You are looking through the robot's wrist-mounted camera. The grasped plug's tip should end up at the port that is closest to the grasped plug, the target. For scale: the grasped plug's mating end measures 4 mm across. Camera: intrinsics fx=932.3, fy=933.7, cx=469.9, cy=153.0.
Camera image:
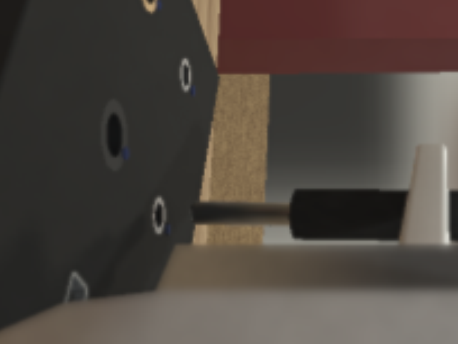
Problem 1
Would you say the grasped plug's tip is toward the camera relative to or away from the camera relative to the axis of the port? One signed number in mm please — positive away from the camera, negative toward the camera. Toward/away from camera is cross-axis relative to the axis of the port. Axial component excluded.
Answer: -3.1
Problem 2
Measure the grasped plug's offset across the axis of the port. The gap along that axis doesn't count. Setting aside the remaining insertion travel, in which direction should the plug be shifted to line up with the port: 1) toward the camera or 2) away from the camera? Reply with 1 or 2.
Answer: 2
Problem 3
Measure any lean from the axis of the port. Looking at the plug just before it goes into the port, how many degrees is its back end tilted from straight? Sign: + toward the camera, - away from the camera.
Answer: +7°
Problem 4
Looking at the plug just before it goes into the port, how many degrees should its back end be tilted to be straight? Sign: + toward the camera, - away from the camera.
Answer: -7°
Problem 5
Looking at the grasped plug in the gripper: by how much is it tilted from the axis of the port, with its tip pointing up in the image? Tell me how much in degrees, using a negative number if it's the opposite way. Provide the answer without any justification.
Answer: 1
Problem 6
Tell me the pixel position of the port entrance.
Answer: (158, 215)
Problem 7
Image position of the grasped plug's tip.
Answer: (193, 213)
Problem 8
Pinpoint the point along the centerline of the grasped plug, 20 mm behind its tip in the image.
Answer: (308, 214)
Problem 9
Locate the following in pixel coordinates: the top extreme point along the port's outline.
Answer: (158, 202)
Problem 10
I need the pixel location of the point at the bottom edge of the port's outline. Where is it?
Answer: (158, 227)
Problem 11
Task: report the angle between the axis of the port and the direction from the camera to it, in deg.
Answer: 72 deg
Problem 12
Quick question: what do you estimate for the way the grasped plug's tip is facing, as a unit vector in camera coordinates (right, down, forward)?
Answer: [-0.99, 0.00, 0.11]
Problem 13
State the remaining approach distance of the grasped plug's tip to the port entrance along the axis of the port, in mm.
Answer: 6.8 mm
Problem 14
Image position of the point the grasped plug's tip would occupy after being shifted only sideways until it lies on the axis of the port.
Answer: (198, 214)
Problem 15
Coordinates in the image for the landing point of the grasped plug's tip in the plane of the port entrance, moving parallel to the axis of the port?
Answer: (152, 213)
